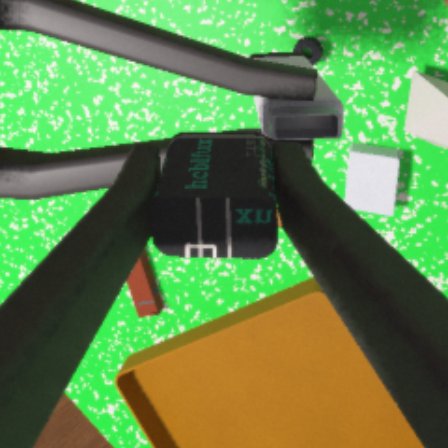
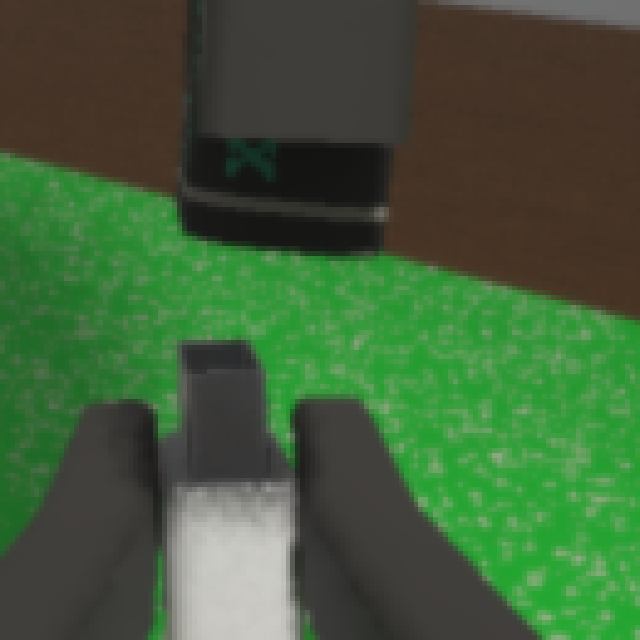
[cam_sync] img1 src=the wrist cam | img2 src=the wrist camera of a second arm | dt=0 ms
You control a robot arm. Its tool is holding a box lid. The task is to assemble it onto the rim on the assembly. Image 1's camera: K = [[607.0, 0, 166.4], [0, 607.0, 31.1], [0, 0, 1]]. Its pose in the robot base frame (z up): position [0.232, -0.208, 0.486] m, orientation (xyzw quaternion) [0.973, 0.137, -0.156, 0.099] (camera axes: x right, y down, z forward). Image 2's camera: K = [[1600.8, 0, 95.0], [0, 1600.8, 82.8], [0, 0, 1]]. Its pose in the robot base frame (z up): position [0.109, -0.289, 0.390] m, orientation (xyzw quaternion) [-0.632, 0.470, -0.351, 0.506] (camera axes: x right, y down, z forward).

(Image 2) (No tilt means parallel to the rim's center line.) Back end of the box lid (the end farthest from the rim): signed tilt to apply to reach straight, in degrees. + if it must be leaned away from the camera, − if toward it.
2°
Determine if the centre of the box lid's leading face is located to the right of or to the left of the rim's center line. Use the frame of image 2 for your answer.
Right
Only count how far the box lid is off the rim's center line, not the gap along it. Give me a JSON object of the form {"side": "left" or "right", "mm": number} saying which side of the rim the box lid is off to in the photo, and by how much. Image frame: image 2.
{"side": "right", "mm": 4.4}
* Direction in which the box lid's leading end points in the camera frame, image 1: [0.13, -0.27, 0.95]
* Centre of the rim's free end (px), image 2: (218, 355)
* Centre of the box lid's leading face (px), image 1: (220, 156)
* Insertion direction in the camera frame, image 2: [0.05, 1.00, -0.01]
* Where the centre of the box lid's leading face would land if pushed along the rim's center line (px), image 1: (220, 140)
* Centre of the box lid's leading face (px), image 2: (270, 228)
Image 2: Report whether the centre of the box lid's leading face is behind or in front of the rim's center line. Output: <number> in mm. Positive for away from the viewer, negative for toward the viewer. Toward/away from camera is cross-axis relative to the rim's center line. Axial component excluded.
-21.6
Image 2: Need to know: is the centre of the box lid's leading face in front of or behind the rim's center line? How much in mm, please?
21.6 mm in front
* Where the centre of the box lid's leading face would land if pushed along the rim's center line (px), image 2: (279, 405)
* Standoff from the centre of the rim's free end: 12.4 mm
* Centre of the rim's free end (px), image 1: (306, 127)
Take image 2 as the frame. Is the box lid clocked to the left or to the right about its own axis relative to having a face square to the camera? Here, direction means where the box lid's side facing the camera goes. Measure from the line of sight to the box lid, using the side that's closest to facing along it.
Right
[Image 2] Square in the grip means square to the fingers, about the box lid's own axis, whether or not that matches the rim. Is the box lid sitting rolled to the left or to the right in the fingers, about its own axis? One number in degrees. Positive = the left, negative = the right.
0
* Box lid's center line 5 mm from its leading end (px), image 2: (278, 157)
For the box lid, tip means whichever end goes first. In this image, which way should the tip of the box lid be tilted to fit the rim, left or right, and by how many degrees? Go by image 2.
Right, 9 degrees
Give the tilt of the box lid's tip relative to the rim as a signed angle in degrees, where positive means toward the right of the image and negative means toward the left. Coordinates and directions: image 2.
-9°
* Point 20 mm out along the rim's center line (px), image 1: (319, 152)
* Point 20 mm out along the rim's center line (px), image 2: (206, 116)
